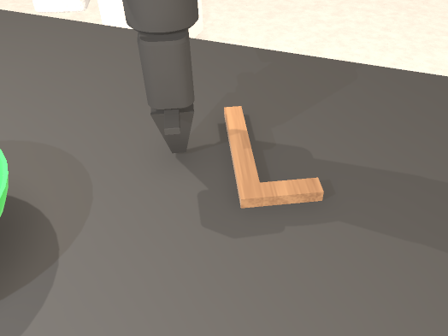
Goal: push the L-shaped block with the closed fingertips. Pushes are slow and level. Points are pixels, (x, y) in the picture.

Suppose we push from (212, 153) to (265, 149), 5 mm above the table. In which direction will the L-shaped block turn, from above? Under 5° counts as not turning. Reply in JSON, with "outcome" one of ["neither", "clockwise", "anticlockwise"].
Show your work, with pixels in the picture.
In the picture, it goes mostly right.
The center of mass is at (253, 160).
The push's line passes above the center of mass.
Pushing right, above the center of mass, turns it clockwise.
Answer: {"outcome": "clockwise"}
